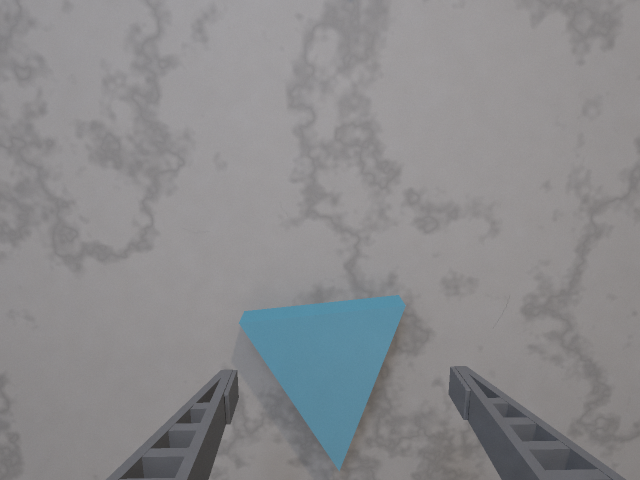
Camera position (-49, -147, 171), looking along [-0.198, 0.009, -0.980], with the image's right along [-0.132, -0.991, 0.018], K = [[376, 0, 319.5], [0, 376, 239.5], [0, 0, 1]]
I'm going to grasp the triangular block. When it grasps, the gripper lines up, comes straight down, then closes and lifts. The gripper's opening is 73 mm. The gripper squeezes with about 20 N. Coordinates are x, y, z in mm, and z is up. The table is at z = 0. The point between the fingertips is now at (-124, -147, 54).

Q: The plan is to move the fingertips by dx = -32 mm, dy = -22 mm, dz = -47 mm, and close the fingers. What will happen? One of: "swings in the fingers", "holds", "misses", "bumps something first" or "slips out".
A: bumps something first

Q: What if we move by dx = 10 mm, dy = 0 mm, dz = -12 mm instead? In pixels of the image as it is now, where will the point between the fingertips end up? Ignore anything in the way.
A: (338, 338)

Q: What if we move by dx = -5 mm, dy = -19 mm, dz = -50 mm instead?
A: (376, 327)
